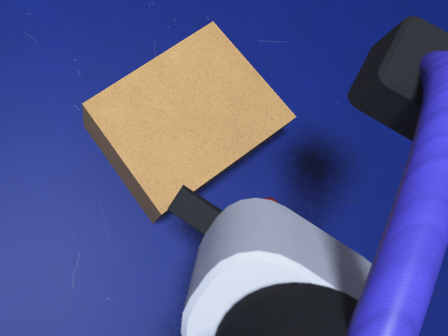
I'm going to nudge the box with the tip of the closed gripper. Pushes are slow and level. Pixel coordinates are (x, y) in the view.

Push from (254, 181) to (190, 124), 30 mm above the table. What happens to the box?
It slides along with almost no turn.
